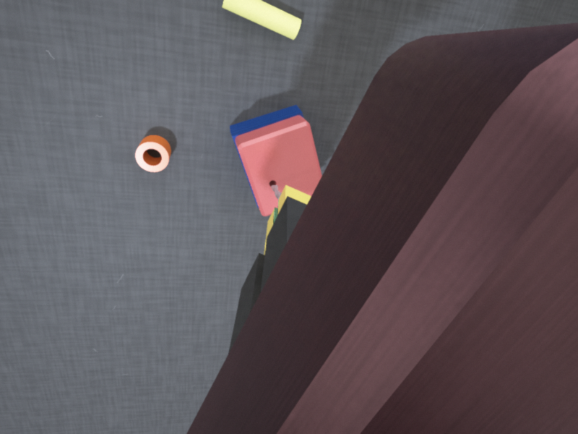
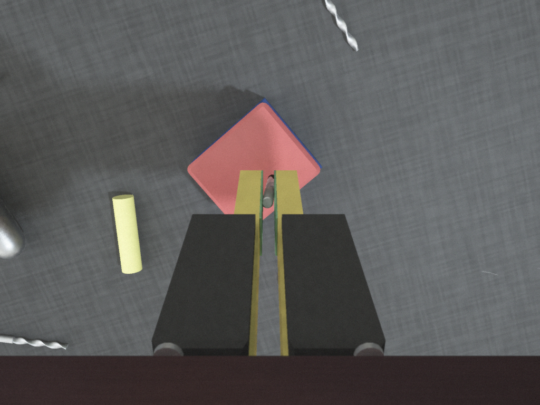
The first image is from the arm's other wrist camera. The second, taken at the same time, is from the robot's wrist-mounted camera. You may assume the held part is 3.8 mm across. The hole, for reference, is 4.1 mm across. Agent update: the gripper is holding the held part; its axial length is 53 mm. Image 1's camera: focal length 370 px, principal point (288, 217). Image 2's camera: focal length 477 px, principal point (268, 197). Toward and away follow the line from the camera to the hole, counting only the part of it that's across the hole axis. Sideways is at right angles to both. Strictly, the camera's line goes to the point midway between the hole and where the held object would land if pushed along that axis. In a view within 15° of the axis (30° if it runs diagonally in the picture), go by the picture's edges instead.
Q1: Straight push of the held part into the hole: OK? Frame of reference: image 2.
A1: Yes. It's lined up and straight, so slide it straight in.
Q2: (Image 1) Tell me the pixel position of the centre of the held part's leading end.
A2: (274, 186)
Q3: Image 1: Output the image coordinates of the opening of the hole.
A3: (272, 183)
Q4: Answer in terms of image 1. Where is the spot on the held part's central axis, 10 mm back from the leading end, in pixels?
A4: (278, 194)
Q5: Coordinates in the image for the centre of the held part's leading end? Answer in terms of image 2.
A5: (271, 180)
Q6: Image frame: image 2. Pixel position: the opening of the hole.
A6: (272, 179)
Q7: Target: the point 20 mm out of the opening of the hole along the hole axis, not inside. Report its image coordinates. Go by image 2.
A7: (270, 185)
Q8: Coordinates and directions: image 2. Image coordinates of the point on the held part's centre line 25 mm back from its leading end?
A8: (270, 189)
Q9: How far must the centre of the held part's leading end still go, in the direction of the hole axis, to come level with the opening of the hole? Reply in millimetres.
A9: 4 mm
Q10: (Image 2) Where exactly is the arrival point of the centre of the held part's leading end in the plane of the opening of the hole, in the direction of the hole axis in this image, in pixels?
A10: (272, 179)
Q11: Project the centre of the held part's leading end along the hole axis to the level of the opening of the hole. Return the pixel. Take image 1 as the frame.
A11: (272, 183)
